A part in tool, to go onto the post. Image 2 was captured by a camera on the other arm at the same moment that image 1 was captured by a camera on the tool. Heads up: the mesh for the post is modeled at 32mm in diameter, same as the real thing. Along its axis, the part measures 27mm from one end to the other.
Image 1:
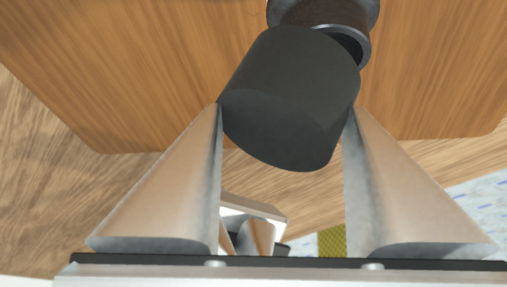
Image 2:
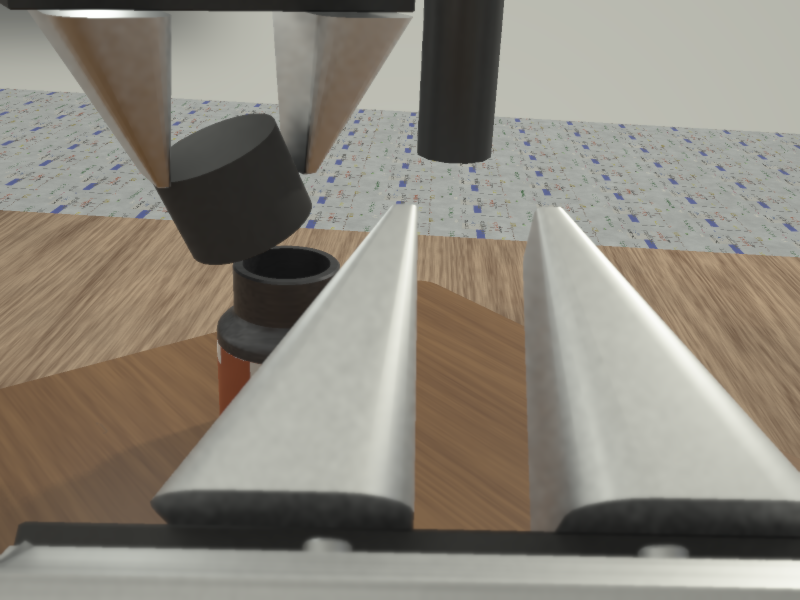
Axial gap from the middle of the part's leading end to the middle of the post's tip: 10.5 mm
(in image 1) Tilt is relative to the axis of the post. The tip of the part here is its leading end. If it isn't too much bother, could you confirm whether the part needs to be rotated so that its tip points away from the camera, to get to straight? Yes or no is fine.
No
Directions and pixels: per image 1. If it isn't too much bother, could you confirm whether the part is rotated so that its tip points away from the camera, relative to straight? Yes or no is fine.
Yes
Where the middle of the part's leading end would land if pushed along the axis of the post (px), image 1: (303, 47)
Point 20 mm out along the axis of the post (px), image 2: (286, 198)
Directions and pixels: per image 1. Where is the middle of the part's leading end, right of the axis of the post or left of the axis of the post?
Left
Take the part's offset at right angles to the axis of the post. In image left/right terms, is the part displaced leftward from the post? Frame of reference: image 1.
Yes
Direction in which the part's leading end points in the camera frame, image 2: [0.32, 0.79, 0.52]
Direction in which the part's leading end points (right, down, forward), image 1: [0.42, -0.78, 0.47]
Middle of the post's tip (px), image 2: (286, 262)
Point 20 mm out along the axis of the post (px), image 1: (329, 105)
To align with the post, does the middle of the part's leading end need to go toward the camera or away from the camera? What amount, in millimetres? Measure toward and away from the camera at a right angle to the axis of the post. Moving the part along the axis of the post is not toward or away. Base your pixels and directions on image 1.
Away, 7.0 mm
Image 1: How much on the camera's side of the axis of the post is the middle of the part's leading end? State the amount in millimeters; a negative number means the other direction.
7.0
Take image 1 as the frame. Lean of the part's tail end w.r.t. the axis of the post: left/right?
Left
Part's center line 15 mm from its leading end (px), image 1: (286, 104)
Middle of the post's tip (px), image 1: (325, 58)
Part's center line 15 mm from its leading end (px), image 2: (230, 184)
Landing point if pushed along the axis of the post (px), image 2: (252, 260)
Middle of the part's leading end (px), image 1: (304, 71)
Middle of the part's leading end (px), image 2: (252, 227)
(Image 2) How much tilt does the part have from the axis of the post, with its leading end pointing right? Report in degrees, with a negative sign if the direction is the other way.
23
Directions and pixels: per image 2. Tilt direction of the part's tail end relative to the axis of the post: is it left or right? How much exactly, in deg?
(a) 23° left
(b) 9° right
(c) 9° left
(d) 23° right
a
